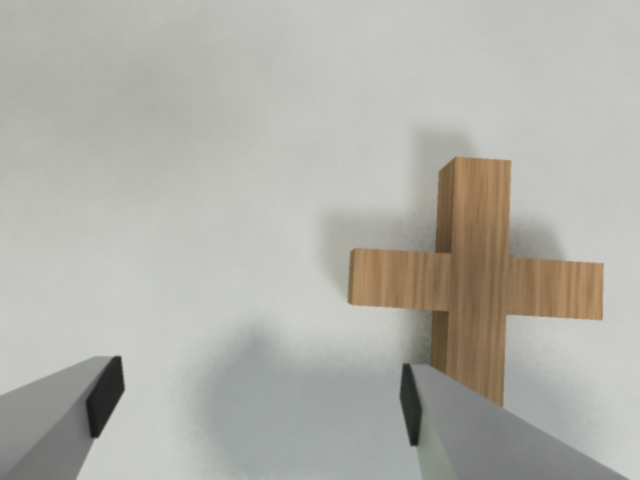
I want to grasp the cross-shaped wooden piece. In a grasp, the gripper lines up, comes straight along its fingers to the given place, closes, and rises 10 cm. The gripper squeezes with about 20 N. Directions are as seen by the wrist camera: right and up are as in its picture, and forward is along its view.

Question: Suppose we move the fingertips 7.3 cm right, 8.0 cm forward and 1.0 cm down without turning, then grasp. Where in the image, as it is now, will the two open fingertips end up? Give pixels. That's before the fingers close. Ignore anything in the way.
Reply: (403, 346) and (566, 350)

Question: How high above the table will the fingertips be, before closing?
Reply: 2.2 cm

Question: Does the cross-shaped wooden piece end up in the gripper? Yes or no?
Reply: Yes

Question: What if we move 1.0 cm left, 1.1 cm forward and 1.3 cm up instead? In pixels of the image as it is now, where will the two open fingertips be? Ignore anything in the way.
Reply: (98, 305) and (352, 312)

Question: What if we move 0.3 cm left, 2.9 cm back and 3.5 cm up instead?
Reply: (43, 202) and (409, 213)

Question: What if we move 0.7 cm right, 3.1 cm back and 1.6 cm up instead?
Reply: (99, 322) and (476, 332)
